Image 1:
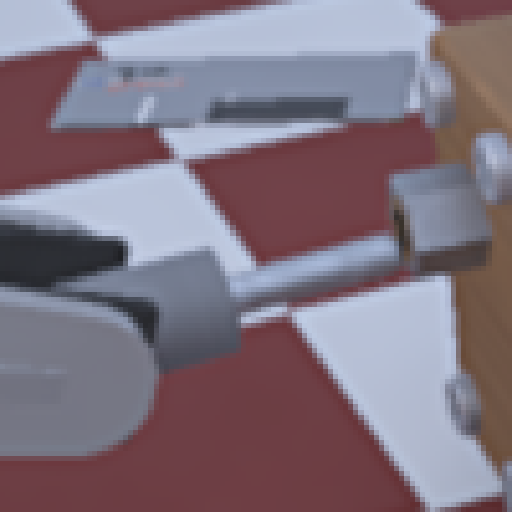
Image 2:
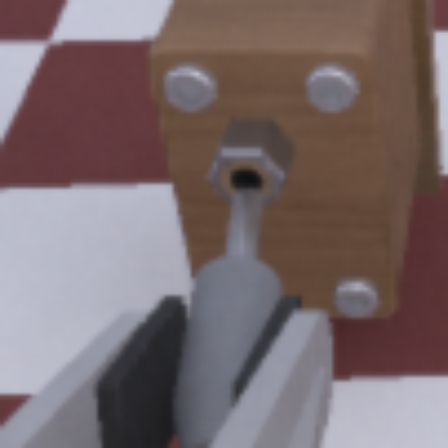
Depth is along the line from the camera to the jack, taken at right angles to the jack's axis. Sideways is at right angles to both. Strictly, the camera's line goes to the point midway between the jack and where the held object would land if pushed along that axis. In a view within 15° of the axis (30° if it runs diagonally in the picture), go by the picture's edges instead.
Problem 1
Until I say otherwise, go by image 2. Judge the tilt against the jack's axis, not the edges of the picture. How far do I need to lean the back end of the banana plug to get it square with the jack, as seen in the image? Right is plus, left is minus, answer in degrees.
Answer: -6°

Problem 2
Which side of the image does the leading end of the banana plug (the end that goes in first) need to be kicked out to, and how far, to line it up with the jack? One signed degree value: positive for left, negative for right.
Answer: -6°

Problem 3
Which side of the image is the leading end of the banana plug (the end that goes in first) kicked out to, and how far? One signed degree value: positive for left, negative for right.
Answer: 6°

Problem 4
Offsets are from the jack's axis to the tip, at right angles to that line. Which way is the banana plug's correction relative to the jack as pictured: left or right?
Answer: Left

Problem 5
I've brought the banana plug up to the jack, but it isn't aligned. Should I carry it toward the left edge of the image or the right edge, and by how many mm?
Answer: The left edge, 1 mm

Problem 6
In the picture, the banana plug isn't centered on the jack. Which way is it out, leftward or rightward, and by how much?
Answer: Rightward, 1 mm

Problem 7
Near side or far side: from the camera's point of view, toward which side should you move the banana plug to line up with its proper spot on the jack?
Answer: Near side

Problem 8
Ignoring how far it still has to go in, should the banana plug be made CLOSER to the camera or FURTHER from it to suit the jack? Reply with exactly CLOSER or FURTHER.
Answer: CLOSER
